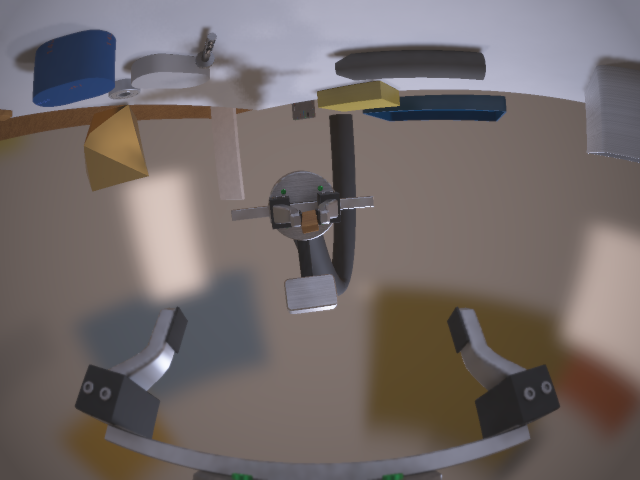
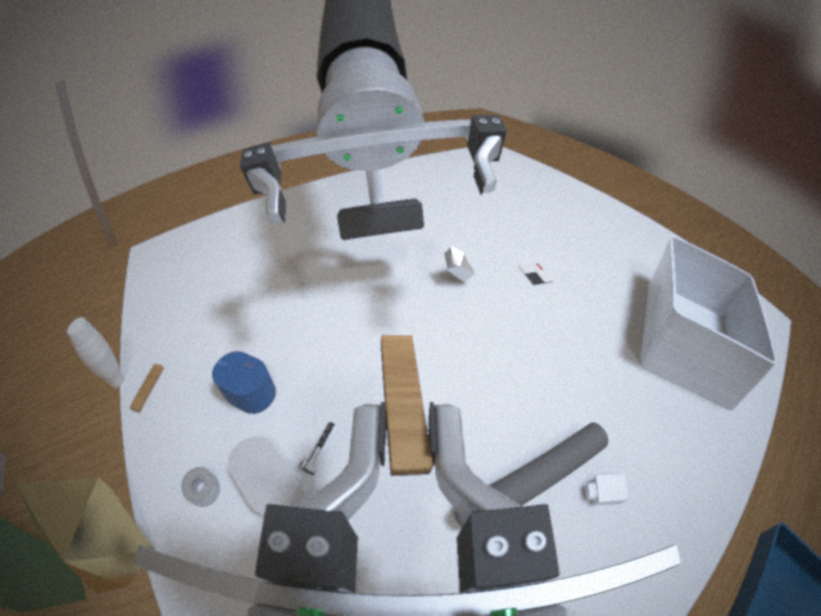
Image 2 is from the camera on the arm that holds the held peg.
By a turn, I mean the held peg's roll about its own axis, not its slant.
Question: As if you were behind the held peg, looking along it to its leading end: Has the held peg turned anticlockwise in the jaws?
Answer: No
